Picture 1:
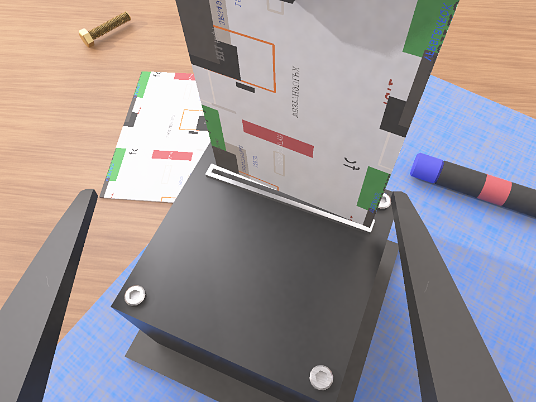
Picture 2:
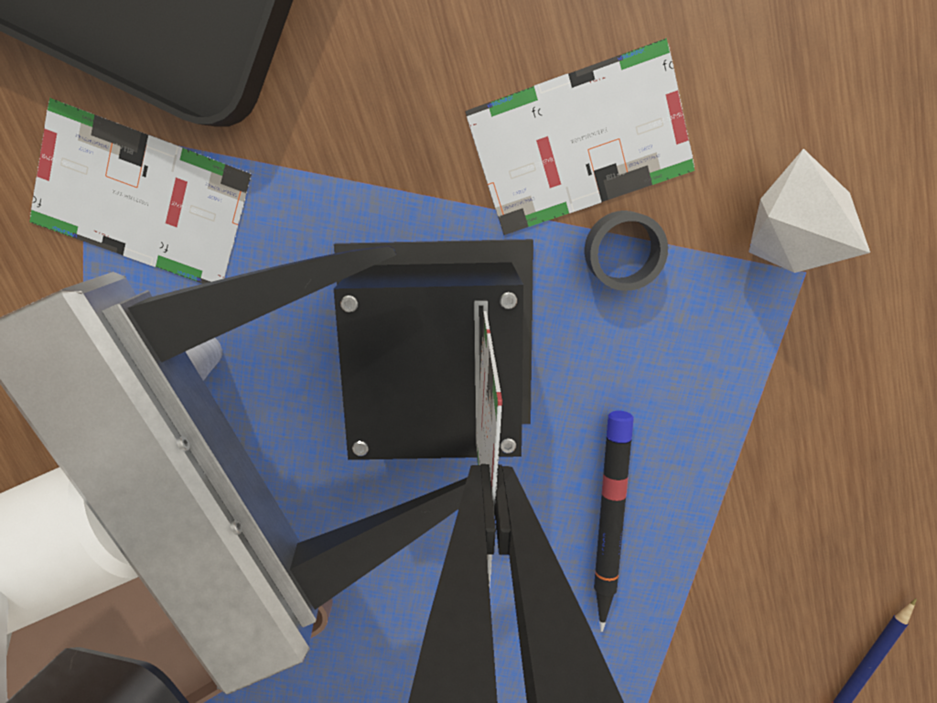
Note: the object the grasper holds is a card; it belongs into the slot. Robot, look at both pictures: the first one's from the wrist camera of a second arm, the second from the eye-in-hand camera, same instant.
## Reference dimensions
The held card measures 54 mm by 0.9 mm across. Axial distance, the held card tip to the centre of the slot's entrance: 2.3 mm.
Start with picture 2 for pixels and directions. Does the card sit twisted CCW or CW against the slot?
It sits twisted 3° CW.

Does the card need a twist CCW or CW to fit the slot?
It needs a 3° twist CCW.
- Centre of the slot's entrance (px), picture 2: (481, 376)
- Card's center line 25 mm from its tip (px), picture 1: (290, 147)
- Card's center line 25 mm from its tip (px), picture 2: (483, 407)
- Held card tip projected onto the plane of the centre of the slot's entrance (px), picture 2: (481, 379)

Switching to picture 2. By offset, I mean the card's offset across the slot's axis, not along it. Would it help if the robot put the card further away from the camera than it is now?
No
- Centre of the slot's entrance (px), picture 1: (286, 196)
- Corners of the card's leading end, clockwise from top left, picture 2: (483, 314), (486, 315), (479, 444), (476, 444)
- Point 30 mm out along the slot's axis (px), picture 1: (287, 139)
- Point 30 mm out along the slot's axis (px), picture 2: (484, 407)
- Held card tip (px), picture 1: (290, 194)
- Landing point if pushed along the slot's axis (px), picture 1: (290, 198)
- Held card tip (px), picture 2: (481, 381)

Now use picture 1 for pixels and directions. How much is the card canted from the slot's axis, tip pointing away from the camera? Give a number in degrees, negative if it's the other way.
0
